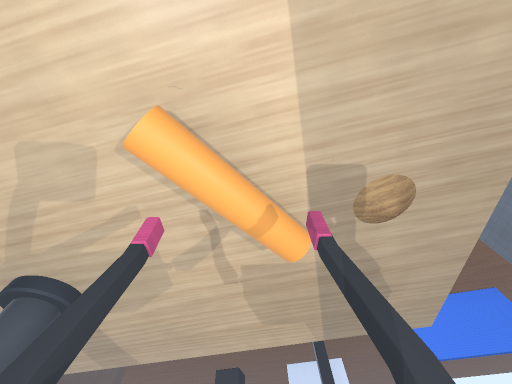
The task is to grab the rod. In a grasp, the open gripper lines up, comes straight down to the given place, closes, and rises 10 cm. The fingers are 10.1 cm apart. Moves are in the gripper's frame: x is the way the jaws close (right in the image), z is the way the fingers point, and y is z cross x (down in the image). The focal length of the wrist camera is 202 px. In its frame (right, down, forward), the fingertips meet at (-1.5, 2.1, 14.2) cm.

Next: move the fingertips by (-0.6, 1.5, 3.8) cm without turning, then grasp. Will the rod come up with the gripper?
No.

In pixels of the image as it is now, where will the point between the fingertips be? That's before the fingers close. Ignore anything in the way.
(232, 205)

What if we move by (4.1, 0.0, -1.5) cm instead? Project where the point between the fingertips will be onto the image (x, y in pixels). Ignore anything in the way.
(296, 234)

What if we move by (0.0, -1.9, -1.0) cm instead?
(231, 209)

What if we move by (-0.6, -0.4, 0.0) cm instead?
(225, 217)

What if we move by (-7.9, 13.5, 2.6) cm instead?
(177, 295)

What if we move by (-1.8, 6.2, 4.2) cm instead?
(224, 239)

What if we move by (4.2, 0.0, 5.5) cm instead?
(283, 179)
